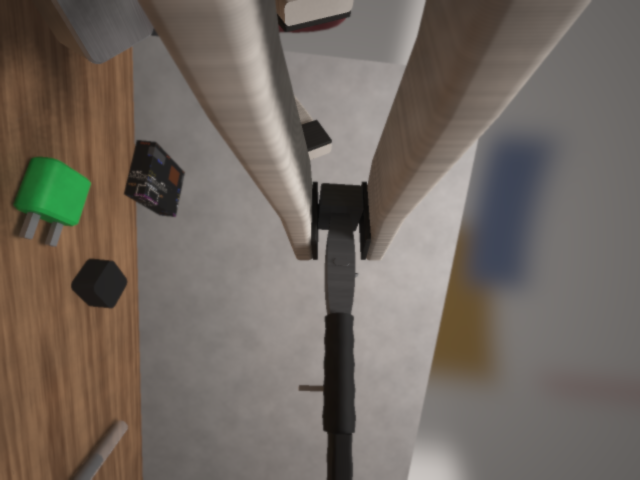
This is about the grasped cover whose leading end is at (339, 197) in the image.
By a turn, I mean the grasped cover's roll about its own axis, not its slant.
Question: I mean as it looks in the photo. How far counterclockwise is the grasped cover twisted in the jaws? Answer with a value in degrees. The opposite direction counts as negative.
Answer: -4.9

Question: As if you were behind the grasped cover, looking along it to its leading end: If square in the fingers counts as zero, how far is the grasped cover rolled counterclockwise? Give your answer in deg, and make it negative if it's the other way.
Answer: -4.9
